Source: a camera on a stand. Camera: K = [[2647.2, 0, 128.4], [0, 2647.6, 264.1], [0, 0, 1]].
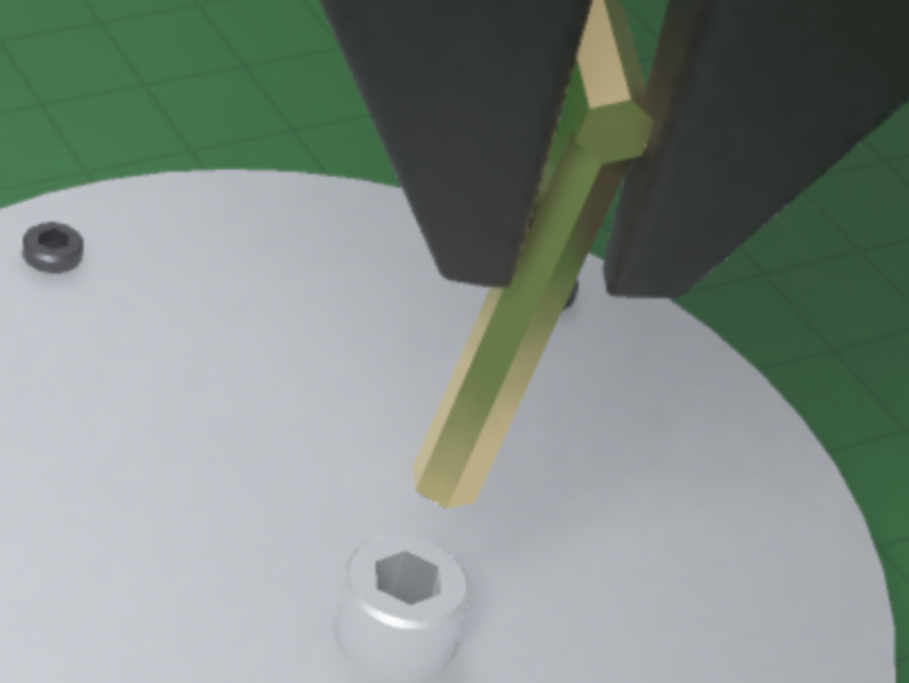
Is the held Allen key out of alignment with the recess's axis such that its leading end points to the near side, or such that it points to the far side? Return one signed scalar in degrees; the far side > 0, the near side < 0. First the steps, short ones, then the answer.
If it were straight, the held Allen key would be seen about 46° from end-on
It's seen about 52° from end-on
Its tail end leans 52 - 46 = 6° to the far side, so its leading end points to the near side
Answer: -6
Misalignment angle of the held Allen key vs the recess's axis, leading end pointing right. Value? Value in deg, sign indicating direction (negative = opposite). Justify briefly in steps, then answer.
Leading end at (441, 487)
30 mm back along its center line: (585, 165)
If it were straight, that would be at (516, 170)
The difference has a component of 66.2 px right
At about 15.09 px/mm, that's 66.2 / 15.09 = 4.4 mm
Its tail end leans asin(4.4 / 30) = 8° that way, so its leading end points left
Answer: -8
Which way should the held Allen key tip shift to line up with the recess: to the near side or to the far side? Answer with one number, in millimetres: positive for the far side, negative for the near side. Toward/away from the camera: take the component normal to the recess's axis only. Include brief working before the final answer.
Leading end at (441, 487), recess at (408, 577)
Gap along the axis ≈ 11.5 mm
Pushed straight in, it lands at (416, 594)
Its miss has a component of 13.8 px to the near side
Scale that way ≈ 9.36 px/mm
Offset = 13.8 / 9.36 = 1.5 mm
Answer: 1.5
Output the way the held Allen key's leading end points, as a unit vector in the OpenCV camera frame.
[-0.25, 0.77, 0.58]
